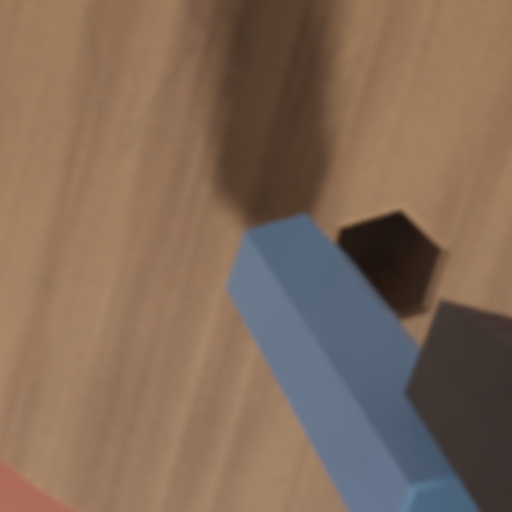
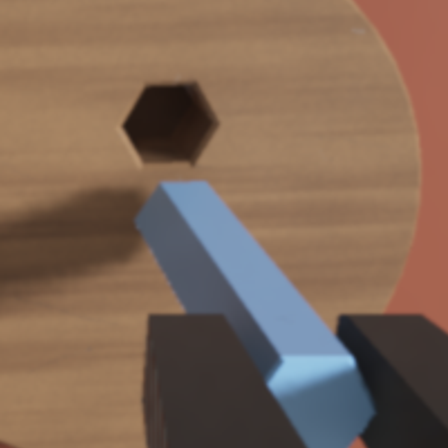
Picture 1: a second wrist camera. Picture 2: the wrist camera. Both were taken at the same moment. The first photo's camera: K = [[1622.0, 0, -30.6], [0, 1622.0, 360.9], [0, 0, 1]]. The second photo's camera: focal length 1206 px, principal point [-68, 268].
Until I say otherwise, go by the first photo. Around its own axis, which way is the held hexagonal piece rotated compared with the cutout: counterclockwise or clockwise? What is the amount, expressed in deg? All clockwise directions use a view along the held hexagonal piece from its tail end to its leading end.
2° clockwise
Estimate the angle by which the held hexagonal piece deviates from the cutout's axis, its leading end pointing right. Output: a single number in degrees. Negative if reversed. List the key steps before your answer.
Leading end at [285, 270]
30 mm back along its center line: [371, 398]
If it were straight, that would be at [362, 395]
The difference has a component of 9.6 px right
At about 13.54 px/mm, that's 9.6 / 13.54 = 0.7 mm
Its tail end leans asin(0.7 / 30) = 1° that way, so its leading end points left
=> -1
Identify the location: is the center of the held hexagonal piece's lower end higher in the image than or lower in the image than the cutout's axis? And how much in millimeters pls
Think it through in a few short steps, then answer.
Leading end at [285, 270], cutout at [383, 268]
Gap along the axis ≈ 5.3 mm
Pushed straight in, it lands at [274, 253]
Its miss has a component of 15.7 px up in the image
Scale that way ≈ 10.18 px/mm
Offset = 15.7 / 10.18 = 1.5 mm
=> 1.5 mm higher
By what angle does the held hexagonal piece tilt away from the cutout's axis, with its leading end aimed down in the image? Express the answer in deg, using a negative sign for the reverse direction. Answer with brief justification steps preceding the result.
Leading end at [285, 270]
30 mm back along its center line: [371, 398]
If it were straight, that would be at [362, 395]
The difference has a component of 3.0 px down in the image
At about 12.61 px/mm, that's 3.0 / 12.61 = 0.2 mm
Its tail end leans asin(0.2 / 30) = 0° that way
=> 0
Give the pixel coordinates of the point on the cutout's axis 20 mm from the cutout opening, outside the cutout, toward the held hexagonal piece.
[442, 342]
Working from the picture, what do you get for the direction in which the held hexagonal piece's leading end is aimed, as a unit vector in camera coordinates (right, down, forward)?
[-0.03, -0.37, 0.93]
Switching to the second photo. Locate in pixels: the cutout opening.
[168, 125]
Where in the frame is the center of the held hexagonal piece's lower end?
[179, 219]
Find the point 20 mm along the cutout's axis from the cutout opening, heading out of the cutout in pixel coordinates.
[203, 171]
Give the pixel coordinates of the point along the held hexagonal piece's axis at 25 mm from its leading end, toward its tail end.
[228, 291]
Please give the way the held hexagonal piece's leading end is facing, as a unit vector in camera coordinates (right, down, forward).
[-0.01, -0.34, 0.94]
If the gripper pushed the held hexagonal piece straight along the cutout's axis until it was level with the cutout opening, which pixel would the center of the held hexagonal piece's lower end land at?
[171, 206]
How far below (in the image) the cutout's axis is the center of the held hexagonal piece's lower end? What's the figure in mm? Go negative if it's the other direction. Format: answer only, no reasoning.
+10.5
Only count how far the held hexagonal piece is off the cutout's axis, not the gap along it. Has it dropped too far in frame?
Yes
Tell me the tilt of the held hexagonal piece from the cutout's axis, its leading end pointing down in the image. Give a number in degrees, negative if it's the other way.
+1
